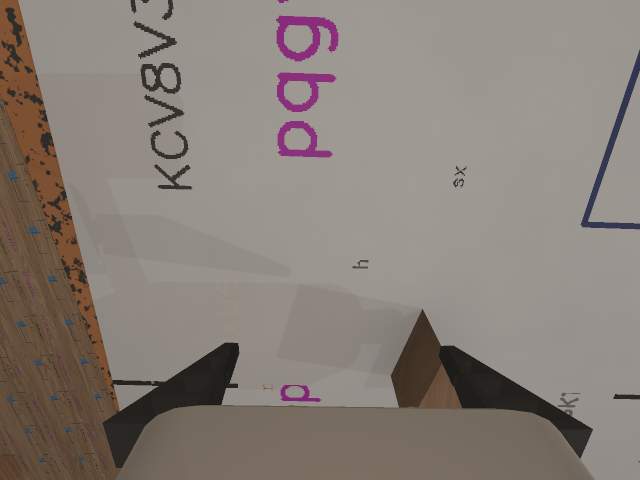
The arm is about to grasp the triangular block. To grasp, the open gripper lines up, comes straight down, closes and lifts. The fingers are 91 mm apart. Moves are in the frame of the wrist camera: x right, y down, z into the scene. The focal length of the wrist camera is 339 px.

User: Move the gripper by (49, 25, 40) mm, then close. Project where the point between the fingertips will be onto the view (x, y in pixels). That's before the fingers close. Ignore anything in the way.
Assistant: (420, 370)

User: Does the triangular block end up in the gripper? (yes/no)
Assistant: yes

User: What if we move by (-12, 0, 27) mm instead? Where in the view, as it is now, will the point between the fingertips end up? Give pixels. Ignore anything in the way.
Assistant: (313, 333)

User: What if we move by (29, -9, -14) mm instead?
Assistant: (412, 339)

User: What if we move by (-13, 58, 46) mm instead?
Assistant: (312, 422)
